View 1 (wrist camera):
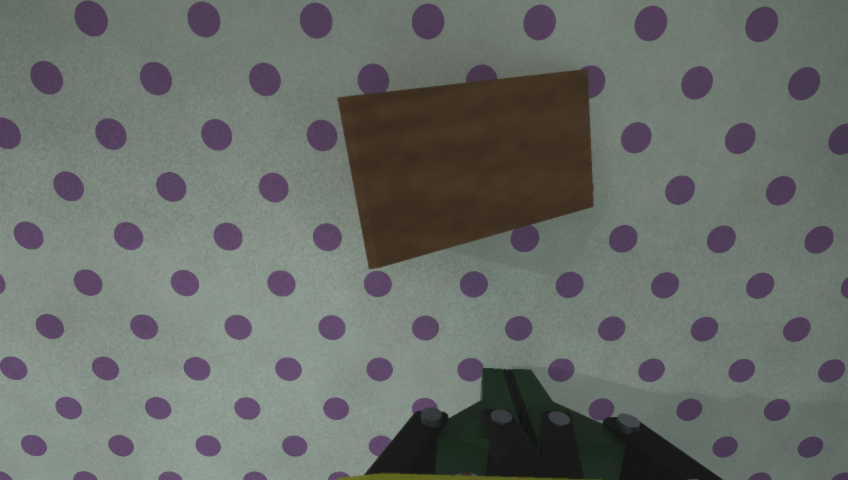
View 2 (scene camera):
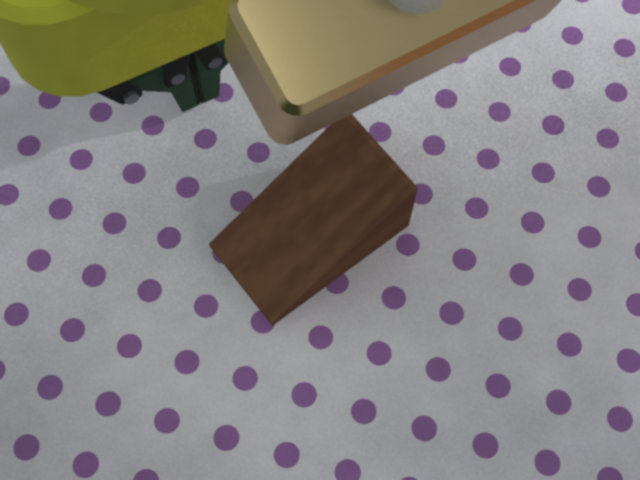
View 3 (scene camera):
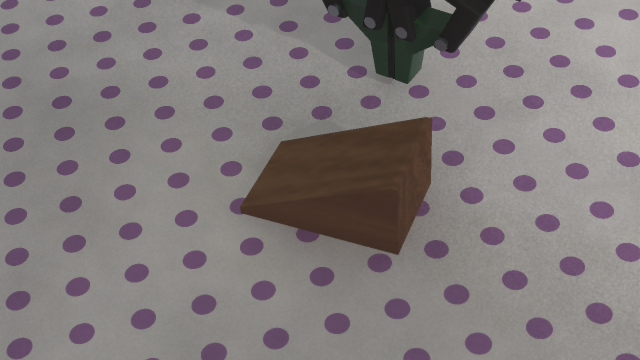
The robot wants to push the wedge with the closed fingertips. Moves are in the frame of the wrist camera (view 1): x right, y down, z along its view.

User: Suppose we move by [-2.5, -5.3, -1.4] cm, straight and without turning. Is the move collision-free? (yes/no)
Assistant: no

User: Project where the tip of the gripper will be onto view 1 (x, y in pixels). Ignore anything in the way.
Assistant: [412, 183]
